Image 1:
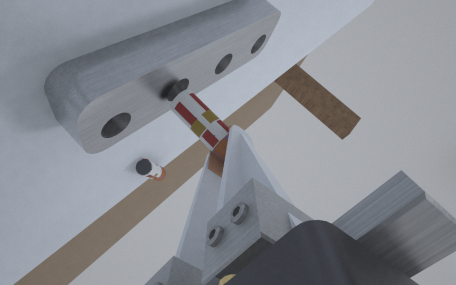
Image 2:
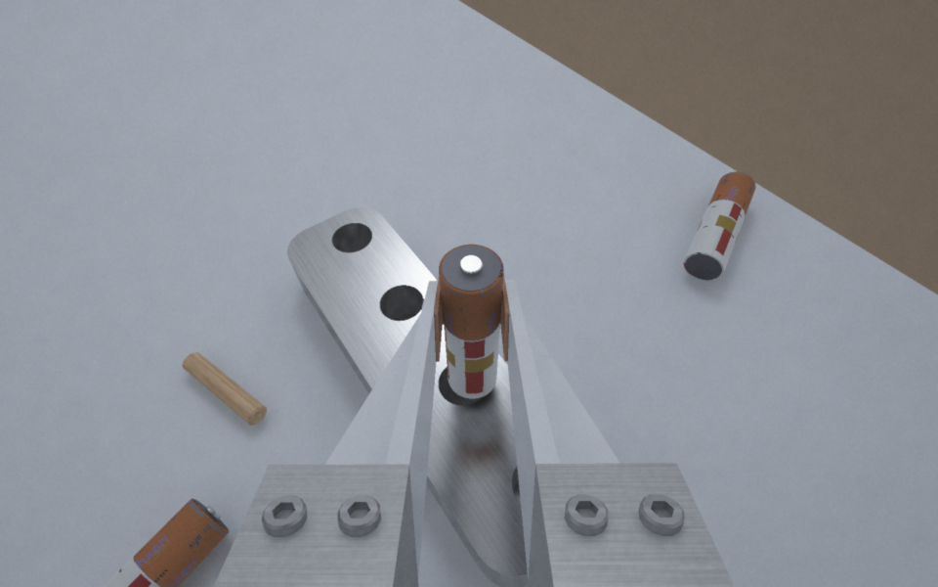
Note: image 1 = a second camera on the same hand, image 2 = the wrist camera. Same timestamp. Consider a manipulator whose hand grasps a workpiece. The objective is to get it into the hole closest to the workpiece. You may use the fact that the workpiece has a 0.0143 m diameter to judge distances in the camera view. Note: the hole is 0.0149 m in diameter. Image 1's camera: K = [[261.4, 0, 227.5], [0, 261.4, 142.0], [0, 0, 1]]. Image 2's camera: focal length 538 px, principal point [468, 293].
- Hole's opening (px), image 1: [178, 90]
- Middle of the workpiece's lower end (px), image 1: [180, 99]
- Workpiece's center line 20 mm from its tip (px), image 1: [207, 126]
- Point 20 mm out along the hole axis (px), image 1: [205, 116]
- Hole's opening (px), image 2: [462, 382]
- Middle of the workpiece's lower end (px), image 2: [472, 376]
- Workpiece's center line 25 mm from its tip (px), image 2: [471, 330]
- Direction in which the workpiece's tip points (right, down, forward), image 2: [0.01, 0.60, 0.80]
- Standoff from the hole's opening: 3.8 mm
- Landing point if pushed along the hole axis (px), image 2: [472, 382]
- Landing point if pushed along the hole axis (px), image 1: [175, 94]
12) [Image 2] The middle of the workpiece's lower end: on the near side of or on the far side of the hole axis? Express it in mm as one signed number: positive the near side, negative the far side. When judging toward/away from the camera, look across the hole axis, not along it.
+0.4
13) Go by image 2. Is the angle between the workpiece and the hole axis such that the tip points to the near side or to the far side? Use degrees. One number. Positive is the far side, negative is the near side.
0
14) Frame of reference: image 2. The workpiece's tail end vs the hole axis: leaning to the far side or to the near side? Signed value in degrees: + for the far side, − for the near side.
0
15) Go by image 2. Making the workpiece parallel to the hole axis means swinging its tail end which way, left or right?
Left
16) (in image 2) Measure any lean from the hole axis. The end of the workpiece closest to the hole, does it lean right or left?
It leans left.
